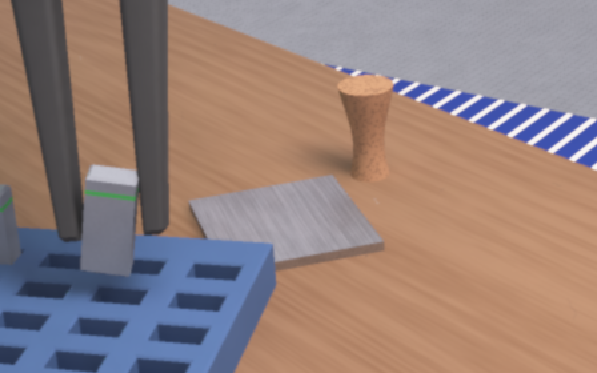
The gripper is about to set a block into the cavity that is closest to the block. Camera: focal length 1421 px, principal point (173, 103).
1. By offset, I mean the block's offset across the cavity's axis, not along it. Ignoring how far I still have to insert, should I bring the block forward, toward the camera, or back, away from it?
I should bring it forward.
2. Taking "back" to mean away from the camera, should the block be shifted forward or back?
forward
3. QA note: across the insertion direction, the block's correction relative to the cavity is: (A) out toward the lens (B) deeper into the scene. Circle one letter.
A
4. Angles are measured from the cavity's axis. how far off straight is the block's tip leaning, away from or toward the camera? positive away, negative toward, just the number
+6°
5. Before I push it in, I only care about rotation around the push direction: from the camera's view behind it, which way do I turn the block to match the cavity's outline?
Clockwise
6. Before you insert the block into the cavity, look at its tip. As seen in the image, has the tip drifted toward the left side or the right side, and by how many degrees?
The left side, 9 degrees
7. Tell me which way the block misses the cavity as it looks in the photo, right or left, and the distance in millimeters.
Left, 2.5 millimeters
